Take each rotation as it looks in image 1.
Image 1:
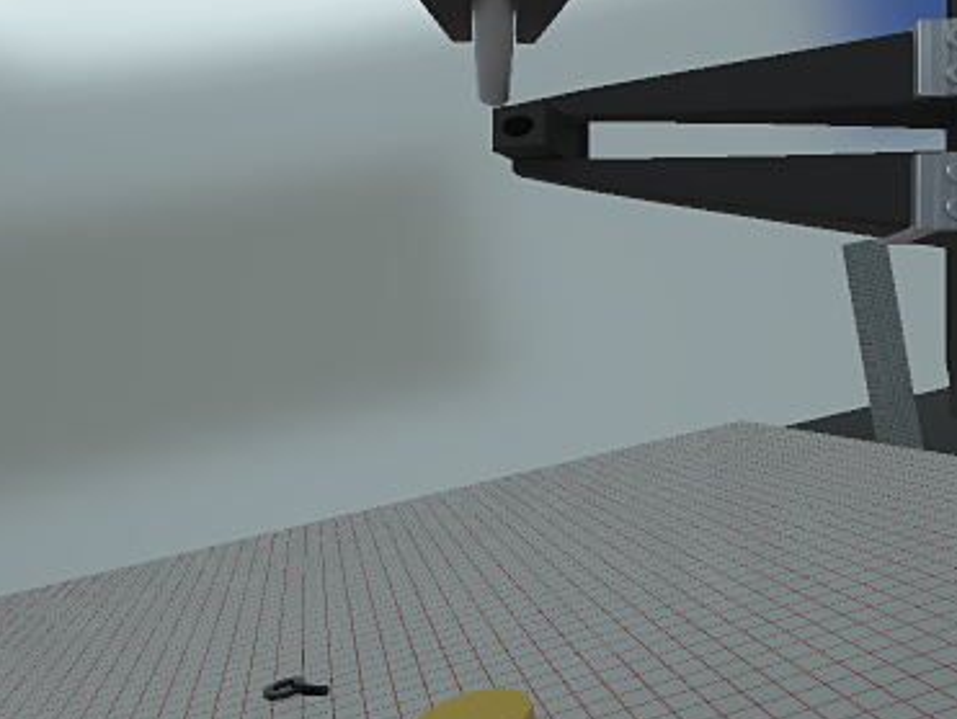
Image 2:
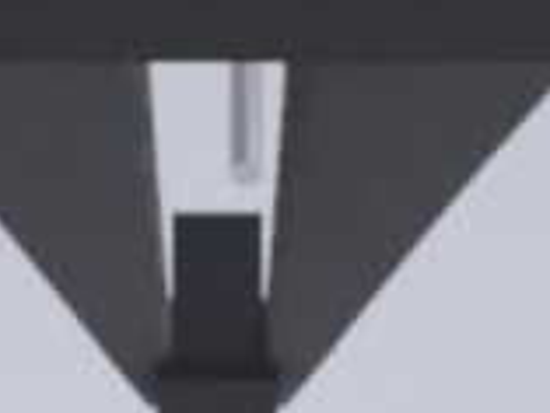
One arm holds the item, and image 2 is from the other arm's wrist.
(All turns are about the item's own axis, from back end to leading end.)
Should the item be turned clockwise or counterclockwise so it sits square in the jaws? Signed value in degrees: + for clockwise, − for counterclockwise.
-6.2
